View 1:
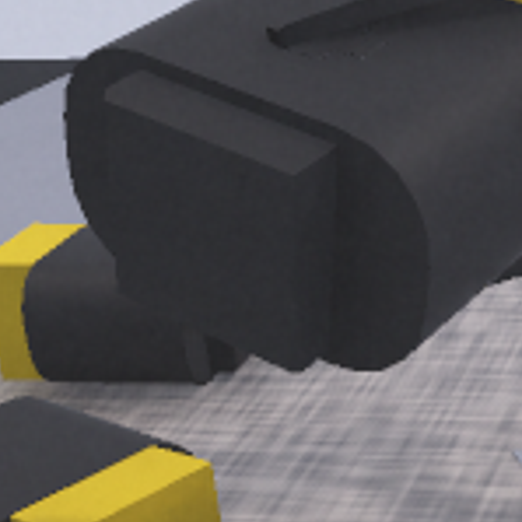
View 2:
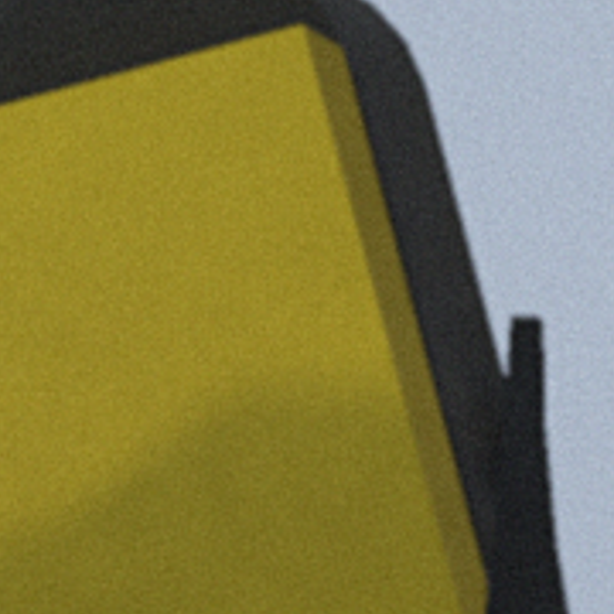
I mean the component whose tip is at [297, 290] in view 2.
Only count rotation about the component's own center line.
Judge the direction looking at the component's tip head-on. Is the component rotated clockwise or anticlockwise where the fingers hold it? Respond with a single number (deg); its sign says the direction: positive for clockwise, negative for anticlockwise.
15
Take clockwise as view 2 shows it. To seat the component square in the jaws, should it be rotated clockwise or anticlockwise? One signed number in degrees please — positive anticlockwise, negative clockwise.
-15
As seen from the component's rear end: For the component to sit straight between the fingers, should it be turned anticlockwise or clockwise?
clockwise
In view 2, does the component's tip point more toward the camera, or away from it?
away
